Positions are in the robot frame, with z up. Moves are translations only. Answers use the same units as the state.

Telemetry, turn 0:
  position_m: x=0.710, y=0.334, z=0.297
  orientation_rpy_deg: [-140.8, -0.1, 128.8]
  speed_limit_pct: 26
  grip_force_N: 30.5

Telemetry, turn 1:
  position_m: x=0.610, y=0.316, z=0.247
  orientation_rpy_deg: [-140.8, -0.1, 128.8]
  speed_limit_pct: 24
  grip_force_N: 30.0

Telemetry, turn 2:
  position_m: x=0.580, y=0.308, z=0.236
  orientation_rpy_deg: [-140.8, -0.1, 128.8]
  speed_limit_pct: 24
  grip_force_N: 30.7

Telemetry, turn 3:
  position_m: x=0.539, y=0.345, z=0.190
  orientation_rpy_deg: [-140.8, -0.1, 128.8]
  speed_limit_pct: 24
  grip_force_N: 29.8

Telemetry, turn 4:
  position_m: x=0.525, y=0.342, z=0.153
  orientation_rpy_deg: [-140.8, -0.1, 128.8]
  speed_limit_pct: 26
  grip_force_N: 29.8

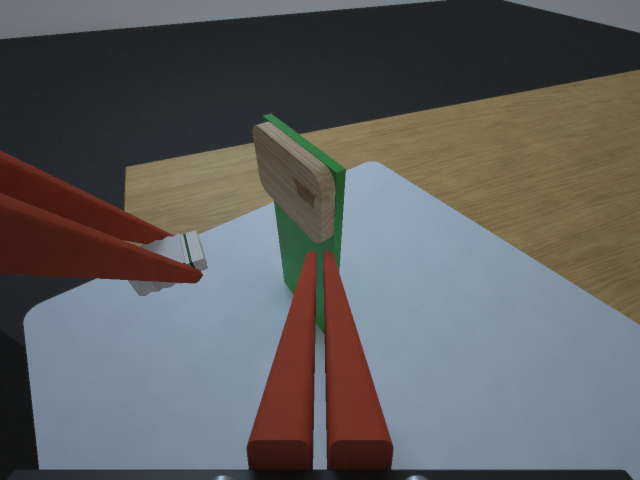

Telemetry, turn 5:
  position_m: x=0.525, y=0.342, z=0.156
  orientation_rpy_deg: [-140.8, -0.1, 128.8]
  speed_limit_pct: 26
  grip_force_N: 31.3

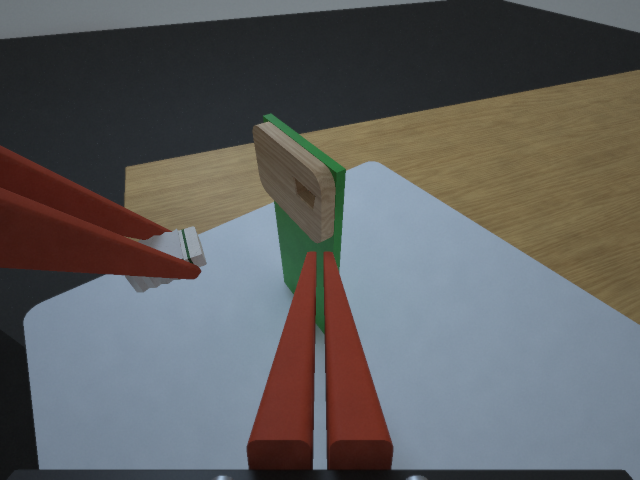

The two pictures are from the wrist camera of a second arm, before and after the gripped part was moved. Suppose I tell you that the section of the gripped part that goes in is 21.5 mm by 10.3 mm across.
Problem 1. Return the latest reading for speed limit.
26%
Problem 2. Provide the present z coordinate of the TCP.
0.156 m
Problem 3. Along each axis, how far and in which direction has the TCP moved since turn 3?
x=-0.014, y=-0.003, z=-0.034
